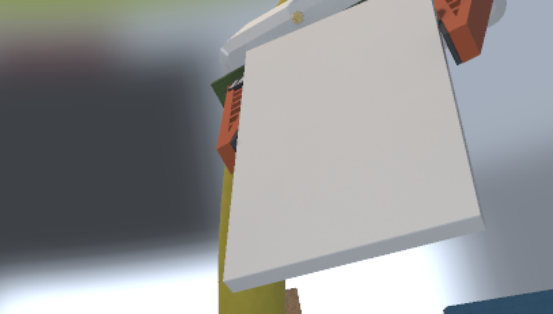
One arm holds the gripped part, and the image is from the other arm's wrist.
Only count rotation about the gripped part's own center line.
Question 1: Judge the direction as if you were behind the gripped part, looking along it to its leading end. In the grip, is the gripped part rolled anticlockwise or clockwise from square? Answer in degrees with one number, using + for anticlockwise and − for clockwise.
3
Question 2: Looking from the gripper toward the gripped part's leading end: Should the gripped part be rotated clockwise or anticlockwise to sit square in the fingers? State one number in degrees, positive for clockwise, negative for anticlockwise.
3
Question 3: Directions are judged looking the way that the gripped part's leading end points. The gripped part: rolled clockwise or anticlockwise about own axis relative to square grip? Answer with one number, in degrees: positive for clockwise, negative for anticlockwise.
-3
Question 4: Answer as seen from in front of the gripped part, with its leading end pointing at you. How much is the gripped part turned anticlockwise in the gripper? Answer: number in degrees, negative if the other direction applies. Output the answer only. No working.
-3
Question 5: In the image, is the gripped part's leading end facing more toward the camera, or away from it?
Toward
